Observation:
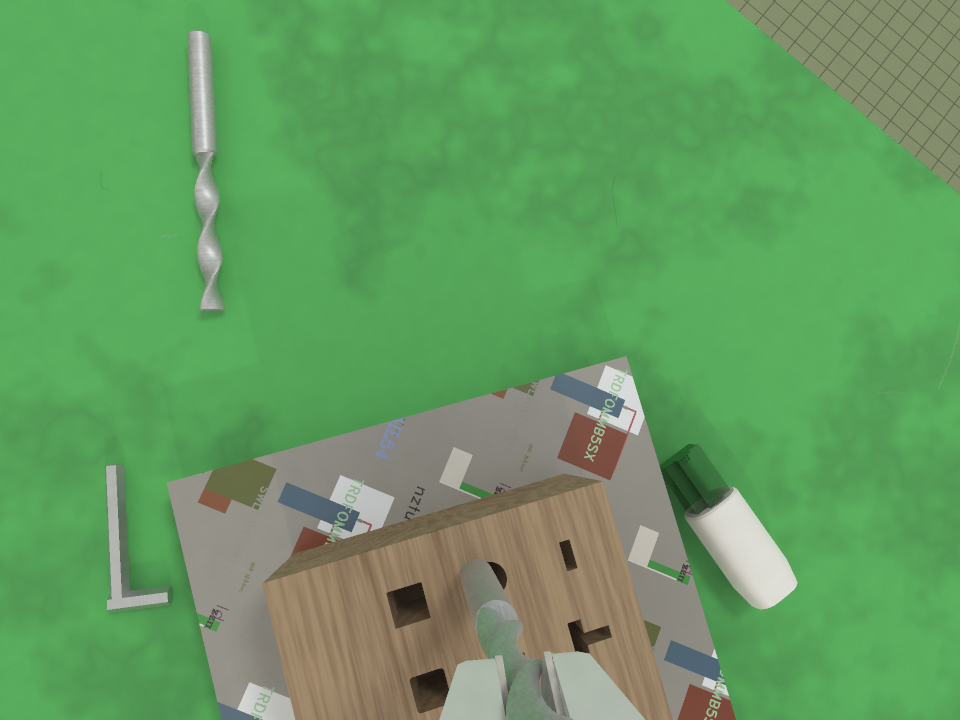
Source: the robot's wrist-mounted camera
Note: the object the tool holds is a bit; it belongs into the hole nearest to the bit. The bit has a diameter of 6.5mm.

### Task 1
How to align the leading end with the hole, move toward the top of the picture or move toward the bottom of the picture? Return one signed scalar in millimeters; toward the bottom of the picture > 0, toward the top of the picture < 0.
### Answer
+1.0
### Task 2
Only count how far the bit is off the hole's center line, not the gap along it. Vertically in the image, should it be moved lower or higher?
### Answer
Lower
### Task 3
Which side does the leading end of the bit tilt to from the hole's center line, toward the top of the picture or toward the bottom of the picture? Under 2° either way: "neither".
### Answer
neither
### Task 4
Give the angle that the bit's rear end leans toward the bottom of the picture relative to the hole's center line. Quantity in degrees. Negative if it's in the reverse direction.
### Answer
0
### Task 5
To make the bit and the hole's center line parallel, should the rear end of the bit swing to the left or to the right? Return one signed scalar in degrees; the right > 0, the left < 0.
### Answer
+1
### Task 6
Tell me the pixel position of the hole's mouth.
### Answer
(489, 579)
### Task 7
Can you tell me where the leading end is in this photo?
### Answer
(476, 575)
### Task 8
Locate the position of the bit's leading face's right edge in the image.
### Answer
(489, 574)
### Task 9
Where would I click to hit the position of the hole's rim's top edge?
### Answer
(489, 561)
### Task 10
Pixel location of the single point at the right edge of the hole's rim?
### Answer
(506, 579)
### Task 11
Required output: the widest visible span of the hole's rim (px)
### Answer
36
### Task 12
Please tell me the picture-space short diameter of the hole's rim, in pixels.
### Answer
34
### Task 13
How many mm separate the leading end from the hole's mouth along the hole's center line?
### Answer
Can't tell exactly when looking along the axis: probably 0 to 11 mm. A look from the side would settle it.
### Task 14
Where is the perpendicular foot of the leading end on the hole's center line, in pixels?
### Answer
(489, 580)
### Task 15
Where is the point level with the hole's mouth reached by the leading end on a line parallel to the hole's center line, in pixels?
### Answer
(476, 574)
